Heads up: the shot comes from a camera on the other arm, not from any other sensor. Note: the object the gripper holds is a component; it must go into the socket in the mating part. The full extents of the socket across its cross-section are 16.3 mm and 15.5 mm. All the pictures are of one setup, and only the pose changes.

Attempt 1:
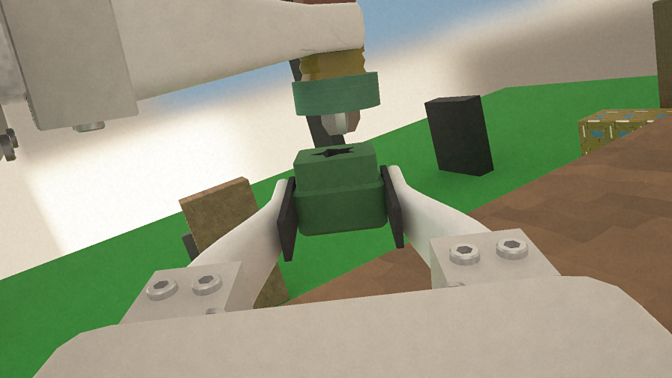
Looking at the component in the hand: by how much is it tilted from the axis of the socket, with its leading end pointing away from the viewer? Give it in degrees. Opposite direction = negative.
0
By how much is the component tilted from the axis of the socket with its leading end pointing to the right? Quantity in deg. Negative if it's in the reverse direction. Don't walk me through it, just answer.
0
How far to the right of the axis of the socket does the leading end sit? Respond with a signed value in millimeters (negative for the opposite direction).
+2.9
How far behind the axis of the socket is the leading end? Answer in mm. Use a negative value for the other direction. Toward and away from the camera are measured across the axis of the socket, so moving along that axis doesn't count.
-3.0
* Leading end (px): (341, 132)
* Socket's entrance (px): (334, 152)
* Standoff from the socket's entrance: 6.5 mm

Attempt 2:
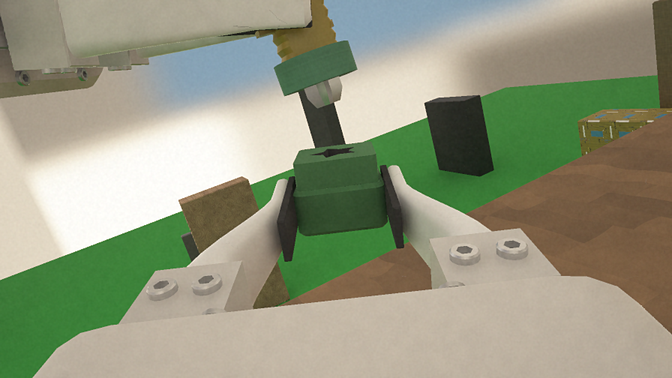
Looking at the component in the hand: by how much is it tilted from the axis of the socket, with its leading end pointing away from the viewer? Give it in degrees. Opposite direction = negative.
-3
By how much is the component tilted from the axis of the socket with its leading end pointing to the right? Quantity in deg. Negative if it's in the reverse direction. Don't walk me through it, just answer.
+12
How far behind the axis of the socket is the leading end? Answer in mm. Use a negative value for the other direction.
+11.8
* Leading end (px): (328, 104)
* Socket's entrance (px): (334, 152)
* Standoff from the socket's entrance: 15.1 mm

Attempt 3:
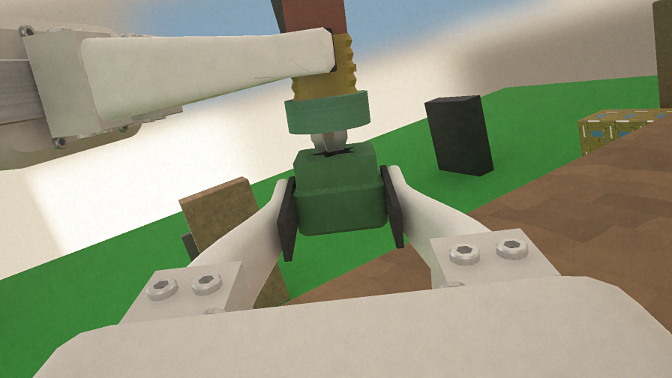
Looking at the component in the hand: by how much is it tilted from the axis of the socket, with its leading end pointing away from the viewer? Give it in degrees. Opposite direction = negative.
0
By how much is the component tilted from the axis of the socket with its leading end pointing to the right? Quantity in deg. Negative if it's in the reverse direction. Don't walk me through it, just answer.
0
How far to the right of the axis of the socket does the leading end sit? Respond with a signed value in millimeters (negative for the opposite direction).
-0.5
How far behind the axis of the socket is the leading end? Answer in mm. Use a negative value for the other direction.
+0.1
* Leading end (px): (332, 149)
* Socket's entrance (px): (334, 152)
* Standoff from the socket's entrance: 0.9 mm

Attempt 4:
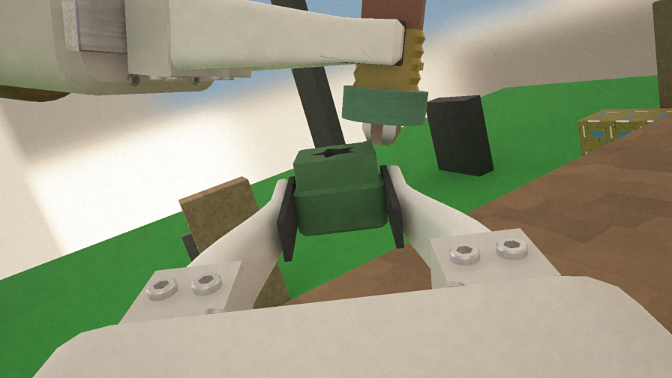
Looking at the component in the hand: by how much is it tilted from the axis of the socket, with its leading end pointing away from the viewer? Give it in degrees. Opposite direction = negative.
0
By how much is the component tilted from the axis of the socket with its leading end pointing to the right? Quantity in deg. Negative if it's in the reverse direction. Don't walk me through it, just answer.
-11
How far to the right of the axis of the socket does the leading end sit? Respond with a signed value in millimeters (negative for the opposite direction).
+15.6
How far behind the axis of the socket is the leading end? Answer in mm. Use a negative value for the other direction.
-0.1
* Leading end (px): (380, 143)
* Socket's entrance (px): (334, 152)
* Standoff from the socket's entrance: 1.0 mm
